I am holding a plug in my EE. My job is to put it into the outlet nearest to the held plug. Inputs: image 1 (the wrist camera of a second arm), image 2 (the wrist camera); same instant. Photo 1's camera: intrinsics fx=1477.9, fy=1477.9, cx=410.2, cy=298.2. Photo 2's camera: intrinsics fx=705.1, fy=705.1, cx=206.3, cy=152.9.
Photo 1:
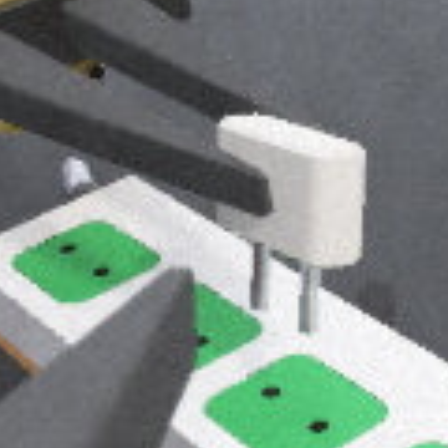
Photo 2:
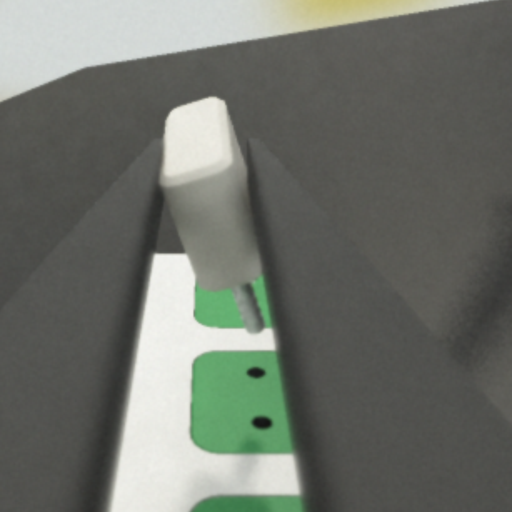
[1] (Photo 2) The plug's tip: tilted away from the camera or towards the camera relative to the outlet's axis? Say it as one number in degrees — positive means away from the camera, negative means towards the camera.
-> 8
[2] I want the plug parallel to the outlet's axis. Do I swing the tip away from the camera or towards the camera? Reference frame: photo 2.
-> towards
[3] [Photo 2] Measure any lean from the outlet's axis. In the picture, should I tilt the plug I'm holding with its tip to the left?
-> Yes
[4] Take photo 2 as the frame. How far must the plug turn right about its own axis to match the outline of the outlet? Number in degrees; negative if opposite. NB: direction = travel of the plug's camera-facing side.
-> 0
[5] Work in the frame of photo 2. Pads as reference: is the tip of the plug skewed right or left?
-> right
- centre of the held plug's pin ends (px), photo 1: (283, 320)
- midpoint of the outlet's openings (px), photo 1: (294, 408)
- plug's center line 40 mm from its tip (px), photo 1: (288, 144)
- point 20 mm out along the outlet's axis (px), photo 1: (280, 338)
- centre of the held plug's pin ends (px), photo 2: (253, 303)
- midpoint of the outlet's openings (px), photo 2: (258, 396)
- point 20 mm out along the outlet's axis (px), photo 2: (260, 318)
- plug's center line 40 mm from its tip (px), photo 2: (197, 143)
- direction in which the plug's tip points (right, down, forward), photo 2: [0.30, 0.88, 0.36]
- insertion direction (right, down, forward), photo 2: [0.00, 0.96, 0.28]
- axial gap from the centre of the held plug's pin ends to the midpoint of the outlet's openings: 24 mm
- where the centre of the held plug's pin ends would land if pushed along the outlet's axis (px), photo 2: (251, 396)
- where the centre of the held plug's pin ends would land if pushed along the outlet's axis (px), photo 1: (300, 405)
